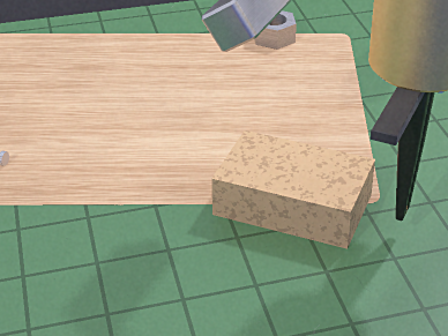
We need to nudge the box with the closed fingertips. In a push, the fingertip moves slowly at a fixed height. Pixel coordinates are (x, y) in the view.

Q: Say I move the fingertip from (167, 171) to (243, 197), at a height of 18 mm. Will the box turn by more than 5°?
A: Yes.
